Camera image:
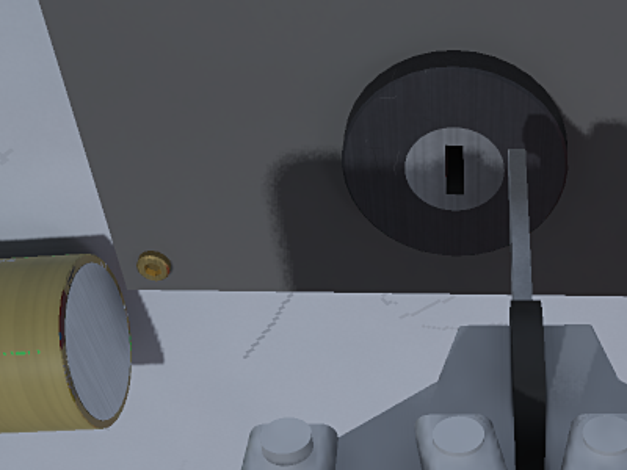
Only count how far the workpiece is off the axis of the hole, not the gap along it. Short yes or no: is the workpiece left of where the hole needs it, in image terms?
No
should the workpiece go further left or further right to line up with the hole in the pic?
further left
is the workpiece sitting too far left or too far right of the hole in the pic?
too far right
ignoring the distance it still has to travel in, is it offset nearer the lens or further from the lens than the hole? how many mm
nearer the lens, 8.0 mm
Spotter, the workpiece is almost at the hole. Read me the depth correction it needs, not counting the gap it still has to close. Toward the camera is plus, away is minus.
-8.0 mm
